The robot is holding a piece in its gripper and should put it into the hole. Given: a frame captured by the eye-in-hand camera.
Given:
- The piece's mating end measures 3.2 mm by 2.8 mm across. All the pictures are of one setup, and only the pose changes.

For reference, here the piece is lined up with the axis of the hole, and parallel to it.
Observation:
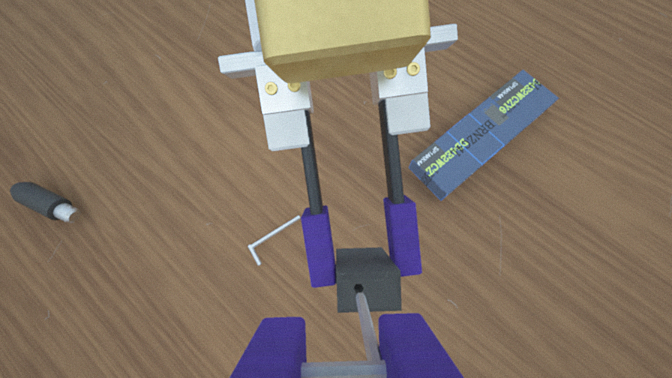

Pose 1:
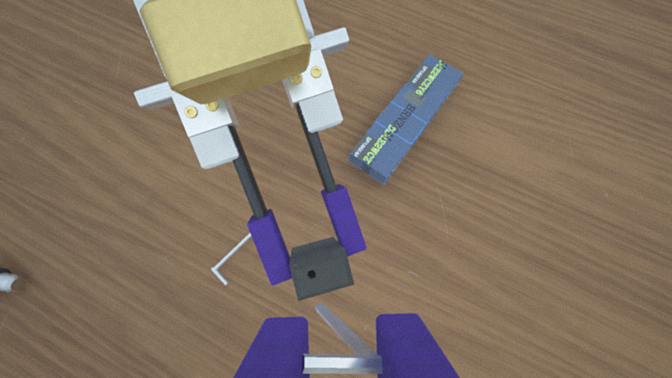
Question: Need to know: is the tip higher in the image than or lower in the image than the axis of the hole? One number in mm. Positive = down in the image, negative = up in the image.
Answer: 5.7
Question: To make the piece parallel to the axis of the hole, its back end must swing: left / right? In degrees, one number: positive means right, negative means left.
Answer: -11.3
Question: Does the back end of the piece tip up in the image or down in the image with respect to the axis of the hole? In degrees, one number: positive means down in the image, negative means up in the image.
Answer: -3.2
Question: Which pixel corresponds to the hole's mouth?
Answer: (311, 274)
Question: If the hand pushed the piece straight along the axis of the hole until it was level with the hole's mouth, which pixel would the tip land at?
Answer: (316, 288)
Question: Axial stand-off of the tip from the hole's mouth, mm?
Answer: Unclear when looking along the axis: roughly 13 to 27 mm. A look from the side would settle it.

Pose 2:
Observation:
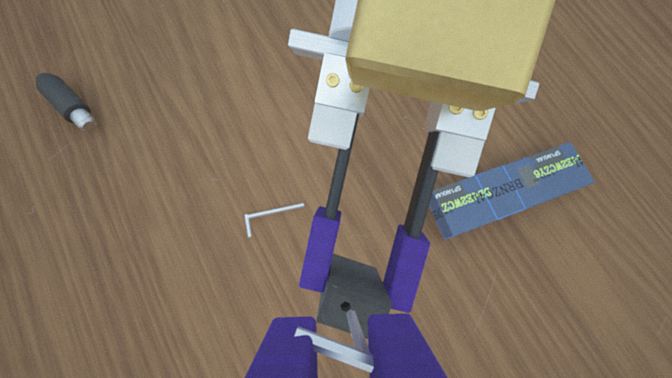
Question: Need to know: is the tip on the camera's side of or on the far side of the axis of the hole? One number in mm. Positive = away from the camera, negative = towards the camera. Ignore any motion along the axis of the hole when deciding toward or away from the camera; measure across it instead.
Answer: 0.6
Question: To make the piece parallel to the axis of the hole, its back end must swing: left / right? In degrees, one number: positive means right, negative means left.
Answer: -2.4
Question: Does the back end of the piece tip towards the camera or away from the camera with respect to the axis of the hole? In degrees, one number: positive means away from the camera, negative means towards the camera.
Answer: -11.1
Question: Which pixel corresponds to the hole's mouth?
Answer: (345, 306)
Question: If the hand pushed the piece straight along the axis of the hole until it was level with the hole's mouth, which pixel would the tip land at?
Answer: (350, 307)
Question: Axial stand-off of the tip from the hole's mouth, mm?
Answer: 5.3 mm

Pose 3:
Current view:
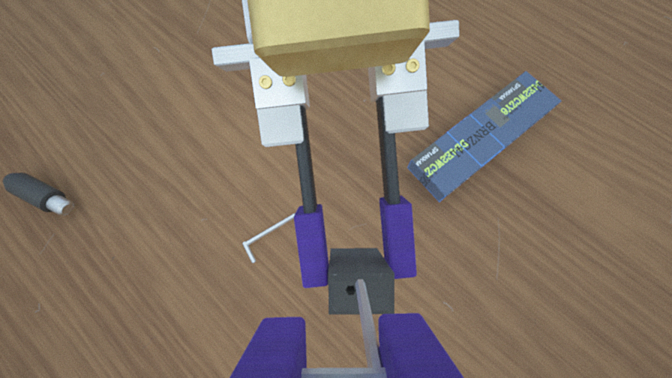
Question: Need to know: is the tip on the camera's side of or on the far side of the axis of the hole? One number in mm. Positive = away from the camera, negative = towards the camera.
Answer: -3.7
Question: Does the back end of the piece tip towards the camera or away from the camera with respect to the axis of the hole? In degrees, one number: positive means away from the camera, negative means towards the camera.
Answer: 7.8
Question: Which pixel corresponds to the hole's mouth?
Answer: (350, 290)
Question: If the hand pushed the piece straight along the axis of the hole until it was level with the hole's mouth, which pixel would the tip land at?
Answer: (358, 277)
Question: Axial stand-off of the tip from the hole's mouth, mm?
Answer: 6.1 mm
